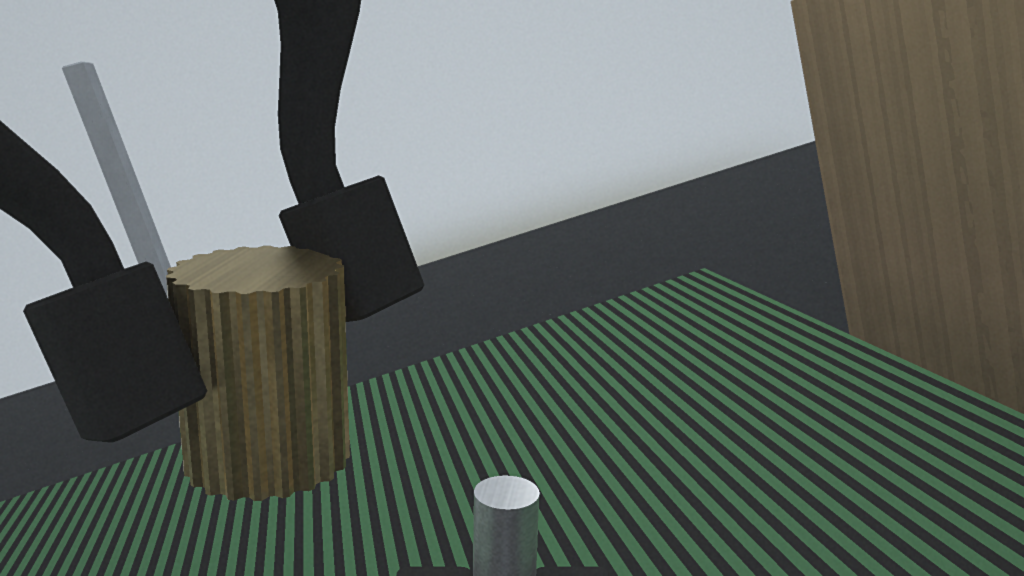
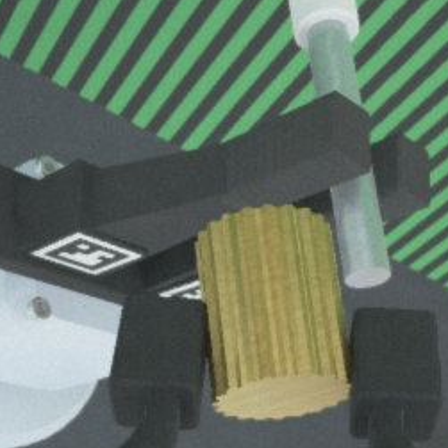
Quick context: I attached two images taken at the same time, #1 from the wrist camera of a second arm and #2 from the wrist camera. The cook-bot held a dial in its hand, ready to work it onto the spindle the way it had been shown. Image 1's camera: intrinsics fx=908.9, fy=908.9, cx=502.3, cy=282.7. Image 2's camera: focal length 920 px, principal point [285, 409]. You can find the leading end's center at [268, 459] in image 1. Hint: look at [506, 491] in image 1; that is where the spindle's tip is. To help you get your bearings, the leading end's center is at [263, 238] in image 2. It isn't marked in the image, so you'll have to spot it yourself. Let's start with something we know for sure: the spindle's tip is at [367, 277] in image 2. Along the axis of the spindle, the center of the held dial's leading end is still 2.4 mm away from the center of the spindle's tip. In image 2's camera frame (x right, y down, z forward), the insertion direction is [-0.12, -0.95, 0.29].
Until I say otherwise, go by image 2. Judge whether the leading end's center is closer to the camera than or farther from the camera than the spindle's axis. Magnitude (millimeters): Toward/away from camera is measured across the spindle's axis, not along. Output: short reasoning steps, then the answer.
Image 2: leading end at [263, 238], spindle at [367, 277]
Image 1: leading end at [268, 459], spindle at [506, 491]
Let g be the gap along the axis, d the offset away from image 2's camera, and s the offset to the right in image 2
s ≈ -14.8 mm
In image 2 it looks -7.9 mm out along the axis: 0.91 g + 0.41 d + 0.02 s = -7.9
In image 1 it looks -28.4 mm across the axis (right is positive): 0.82 d + 0.57 s = -28.4
Solving: g = 2.6 mm, d = -24.3 mm
Final answer: closer, 24.3 mm
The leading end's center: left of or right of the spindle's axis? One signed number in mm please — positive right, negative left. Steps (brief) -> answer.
Leading end at [263, 238], spindle at [367, 277]
Gap along the axis ≈ 2.4 mm
Pushed straight on, it lands at [261, 223]
Its miss has a component of 96.8 px left
Scale that way ≈ 6.55 px/mm
Offset = 96.8 / 6.55 = 14.8 mm
Final answer: -14.8
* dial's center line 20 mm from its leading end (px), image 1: [258, 299]
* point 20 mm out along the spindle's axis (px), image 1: [510, 331]
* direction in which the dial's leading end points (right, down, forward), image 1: [-0.02, 0.96, 0.30]
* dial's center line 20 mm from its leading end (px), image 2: [280, 372]
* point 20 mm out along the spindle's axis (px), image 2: [386, 391]
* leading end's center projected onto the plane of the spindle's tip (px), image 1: [269, 477]
